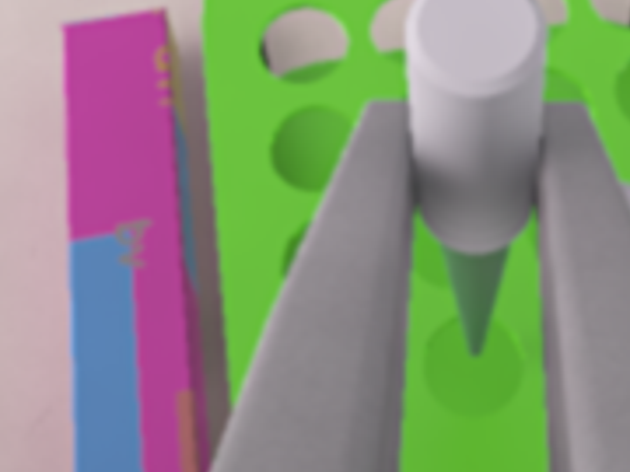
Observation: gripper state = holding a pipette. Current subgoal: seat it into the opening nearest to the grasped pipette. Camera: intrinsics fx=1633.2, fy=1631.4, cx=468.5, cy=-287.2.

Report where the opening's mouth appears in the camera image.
[473, 364]

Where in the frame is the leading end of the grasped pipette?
[475, 349]

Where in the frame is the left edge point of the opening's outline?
[422, 364]

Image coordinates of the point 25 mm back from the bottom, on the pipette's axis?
[475, 278]

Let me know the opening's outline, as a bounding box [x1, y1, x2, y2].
[422, 313, 523, 417]

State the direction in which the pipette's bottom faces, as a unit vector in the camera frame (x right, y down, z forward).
[0.00, 0.64, 0.77]

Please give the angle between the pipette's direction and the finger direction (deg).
53 degrees

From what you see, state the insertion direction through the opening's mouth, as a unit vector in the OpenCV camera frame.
[0.00, 0.64, 0.77]

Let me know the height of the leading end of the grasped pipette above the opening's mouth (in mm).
5 mm

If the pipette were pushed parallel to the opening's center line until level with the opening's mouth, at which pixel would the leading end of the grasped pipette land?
[475, 362]

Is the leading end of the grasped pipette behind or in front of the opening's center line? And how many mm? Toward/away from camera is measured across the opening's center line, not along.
0 mm

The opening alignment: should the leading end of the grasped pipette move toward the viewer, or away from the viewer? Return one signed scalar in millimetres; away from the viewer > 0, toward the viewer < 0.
0

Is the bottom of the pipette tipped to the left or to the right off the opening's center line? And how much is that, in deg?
0 degrees
